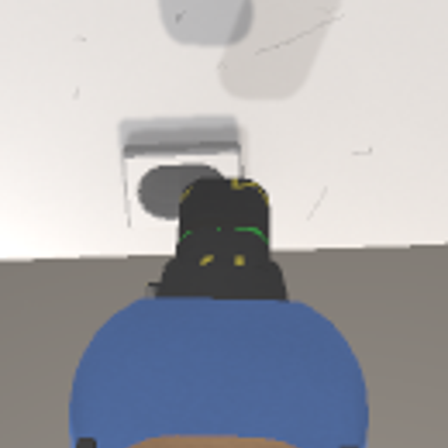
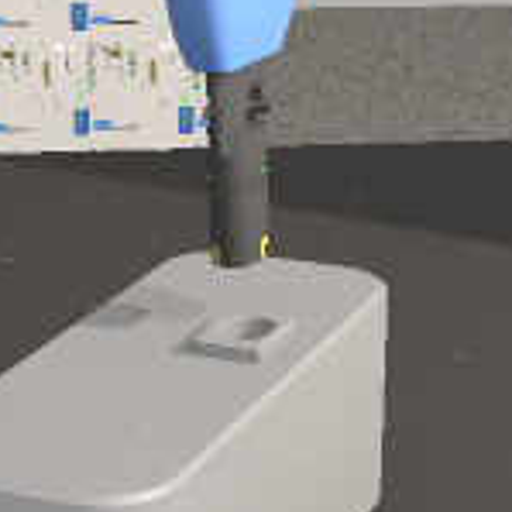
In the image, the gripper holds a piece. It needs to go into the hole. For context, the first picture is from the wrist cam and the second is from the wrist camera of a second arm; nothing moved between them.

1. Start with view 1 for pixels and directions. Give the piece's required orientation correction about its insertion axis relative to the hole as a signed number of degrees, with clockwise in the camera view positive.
-4°
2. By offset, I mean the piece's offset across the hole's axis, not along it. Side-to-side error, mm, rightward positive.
4.8 mm
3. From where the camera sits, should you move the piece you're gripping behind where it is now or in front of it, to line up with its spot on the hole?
Behind
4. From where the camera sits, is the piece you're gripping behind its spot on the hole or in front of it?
In front
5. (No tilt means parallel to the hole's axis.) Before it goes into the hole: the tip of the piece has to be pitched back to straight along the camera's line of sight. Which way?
Toward the lens
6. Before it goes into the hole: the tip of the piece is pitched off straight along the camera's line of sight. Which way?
Away from the lens
